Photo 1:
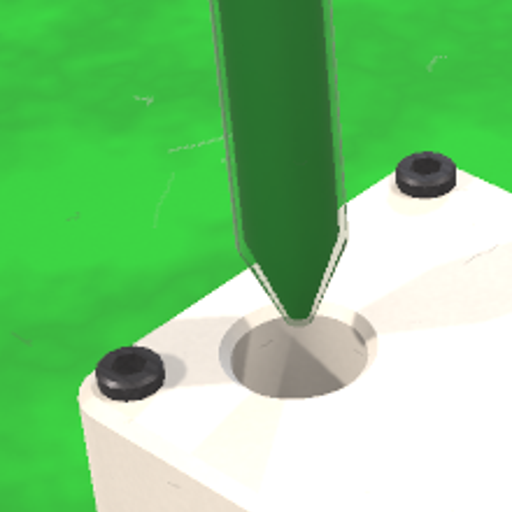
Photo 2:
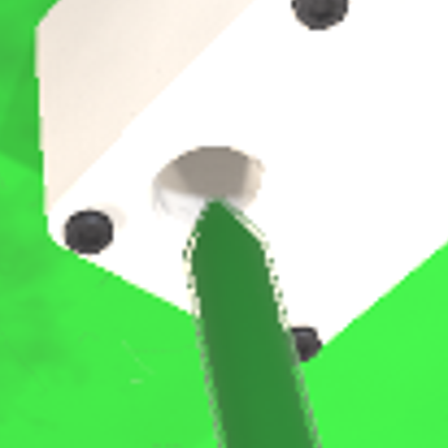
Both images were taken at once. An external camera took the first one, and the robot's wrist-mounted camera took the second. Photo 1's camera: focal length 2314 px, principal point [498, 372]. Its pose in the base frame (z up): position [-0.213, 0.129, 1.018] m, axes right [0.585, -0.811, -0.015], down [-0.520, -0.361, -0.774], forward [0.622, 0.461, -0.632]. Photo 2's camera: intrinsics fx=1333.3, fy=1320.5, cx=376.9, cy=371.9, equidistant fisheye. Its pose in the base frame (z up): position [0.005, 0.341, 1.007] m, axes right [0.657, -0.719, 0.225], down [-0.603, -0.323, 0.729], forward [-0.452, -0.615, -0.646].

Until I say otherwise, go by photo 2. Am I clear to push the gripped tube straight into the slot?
Yes. It's lined up and straight, so guide it straight in.
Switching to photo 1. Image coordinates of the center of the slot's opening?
[298, 348]
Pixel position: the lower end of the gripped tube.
[299, 318]
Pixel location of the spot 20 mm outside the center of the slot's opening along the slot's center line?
[284, 187]
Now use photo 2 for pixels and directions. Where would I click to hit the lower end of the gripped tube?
[215, 203]
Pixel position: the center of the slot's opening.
[210, 191]
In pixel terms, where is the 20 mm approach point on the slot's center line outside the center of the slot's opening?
[232, 293]
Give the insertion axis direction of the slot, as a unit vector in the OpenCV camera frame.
[-0.22, -0.73, 0.65]
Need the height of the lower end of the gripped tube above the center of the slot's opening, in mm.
3 mm
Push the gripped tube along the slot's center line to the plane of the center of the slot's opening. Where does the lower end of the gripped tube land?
[212, 187]
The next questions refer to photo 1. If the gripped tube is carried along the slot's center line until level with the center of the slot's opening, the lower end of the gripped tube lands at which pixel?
[301, 343]
